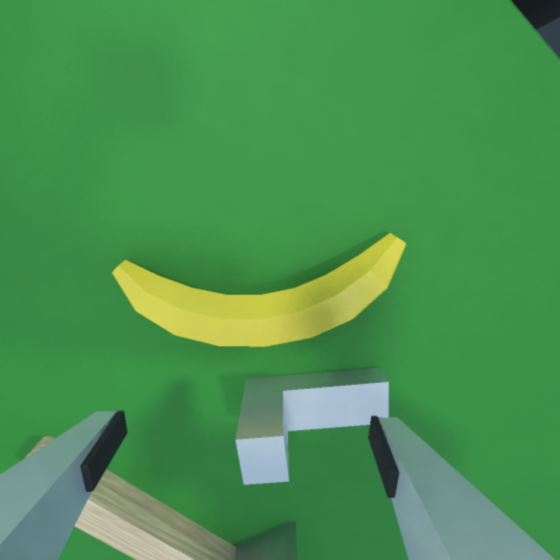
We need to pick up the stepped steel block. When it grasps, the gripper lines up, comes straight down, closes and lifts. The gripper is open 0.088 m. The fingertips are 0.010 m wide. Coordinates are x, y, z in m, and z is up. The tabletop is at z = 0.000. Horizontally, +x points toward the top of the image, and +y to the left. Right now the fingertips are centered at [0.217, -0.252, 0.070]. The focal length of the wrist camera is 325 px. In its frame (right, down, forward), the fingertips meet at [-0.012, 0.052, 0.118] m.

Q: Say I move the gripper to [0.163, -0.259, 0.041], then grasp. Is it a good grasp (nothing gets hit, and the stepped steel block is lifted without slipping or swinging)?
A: Yes

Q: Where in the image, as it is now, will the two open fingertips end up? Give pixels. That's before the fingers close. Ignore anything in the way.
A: [182, 466] and [358, 469]

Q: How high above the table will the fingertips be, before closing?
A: 0.041 m
